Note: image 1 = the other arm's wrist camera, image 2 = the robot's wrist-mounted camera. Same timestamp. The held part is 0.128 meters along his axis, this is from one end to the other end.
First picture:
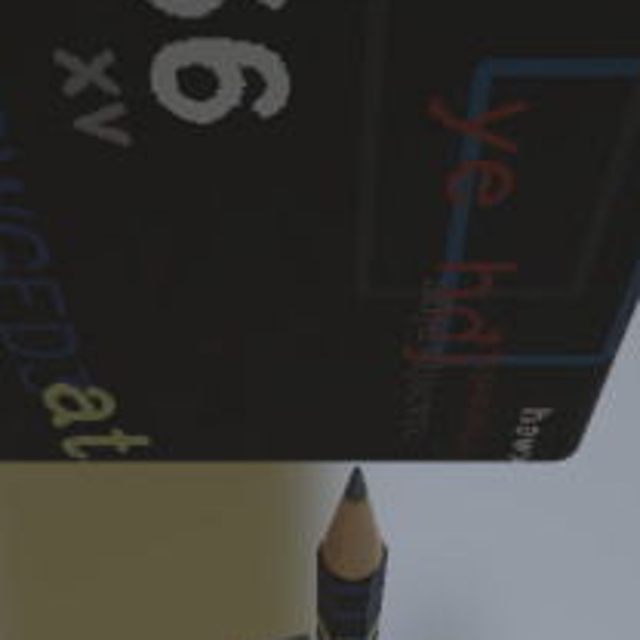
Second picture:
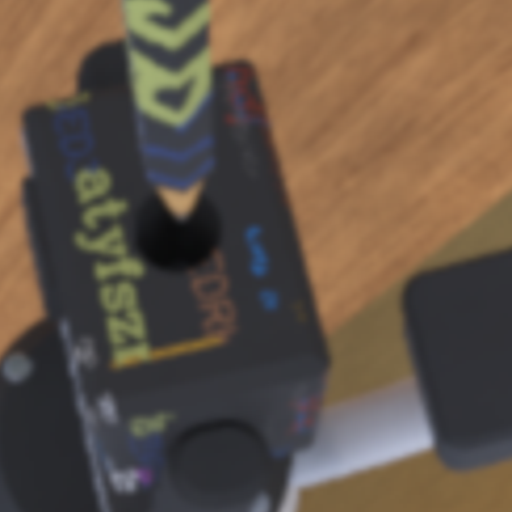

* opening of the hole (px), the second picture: (177, 229)
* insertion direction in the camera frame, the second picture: [0.01, 0.22, 0.97]
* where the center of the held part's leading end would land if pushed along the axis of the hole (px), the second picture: (189, 293)
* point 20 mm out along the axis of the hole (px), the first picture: (261, 445)
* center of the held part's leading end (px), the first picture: (357, 470)
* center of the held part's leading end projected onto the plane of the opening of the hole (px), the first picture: (369, 265)
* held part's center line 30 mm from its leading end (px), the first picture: (348, 615)
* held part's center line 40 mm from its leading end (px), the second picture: (166, 28)
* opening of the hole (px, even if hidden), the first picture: (245, 271)
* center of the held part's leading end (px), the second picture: (181, 216)
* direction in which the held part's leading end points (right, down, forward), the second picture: [0.00, 0.22, 0.97]
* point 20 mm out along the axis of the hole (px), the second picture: (170, 162)
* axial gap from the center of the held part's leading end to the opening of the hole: 25 mm
